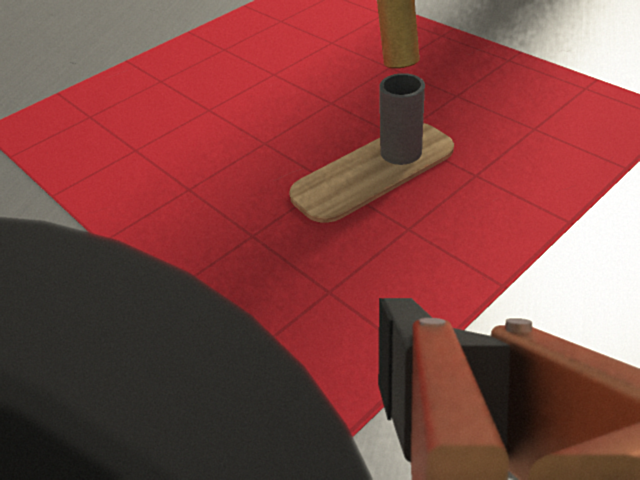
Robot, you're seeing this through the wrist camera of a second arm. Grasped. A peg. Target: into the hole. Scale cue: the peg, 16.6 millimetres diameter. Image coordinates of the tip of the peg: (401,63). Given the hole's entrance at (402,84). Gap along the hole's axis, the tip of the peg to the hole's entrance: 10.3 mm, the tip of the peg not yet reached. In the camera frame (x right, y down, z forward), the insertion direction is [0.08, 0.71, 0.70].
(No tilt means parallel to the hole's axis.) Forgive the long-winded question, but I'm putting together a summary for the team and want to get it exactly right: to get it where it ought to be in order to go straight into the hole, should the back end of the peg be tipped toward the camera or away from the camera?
Toward
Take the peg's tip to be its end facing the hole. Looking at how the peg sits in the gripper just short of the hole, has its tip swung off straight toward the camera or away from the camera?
Its tip has swung 14° toward the camera.
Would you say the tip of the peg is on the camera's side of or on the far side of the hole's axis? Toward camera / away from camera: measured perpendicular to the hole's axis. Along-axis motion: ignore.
Far side
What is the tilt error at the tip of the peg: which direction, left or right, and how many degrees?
Right, 6°
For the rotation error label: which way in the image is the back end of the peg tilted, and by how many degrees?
Left, 6°
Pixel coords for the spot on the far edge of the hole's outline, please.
(402,74)
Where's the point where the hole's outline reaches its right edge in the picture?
(420,84)
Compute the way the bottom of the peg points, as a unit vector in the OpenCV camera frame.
[0.16, 0.85, 0.50]
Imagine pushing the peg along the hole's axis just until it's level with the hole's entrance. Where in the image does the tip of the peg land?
(401,82)
